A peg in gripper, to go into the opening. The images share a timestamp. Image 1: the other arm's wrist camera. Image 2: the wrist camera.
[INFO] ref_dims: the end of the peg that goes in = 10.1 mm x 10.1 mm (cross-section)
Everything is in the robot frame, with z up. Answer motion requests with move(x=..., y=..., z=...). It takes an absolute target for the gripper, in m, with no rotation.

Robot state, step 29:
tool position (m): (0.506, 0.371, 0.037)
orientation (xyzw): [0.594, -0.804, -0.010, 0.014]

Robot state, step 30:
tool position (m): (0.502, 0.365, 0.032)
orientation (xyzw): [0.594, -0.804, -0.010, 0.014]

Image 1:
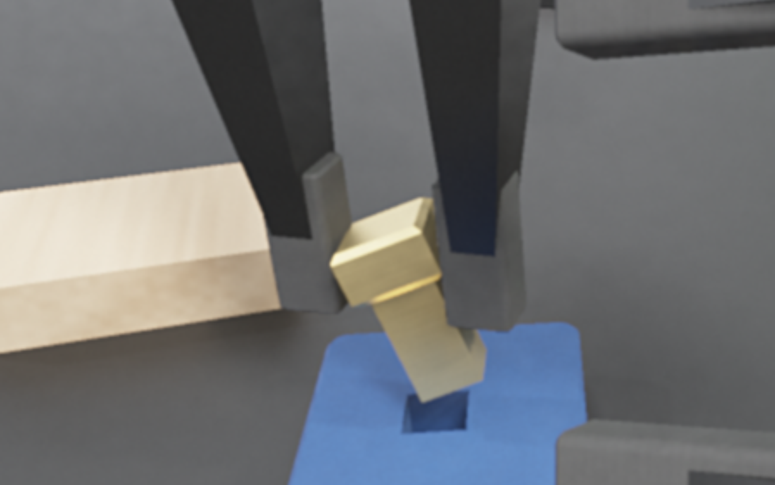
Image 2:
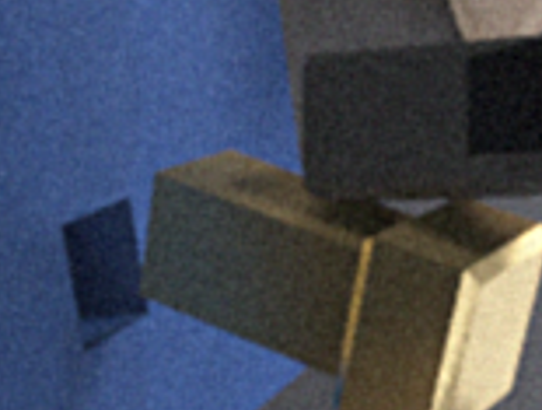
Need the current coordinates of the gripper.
(0.502, 0.365, 0.032)
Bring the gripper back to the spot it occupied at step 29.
move(x=0.506, y=0.371, z=0.037)
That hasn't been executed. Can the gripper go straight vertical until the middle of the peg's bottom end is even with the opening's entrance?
move(x=0.502, y=0.365, z=0.024)
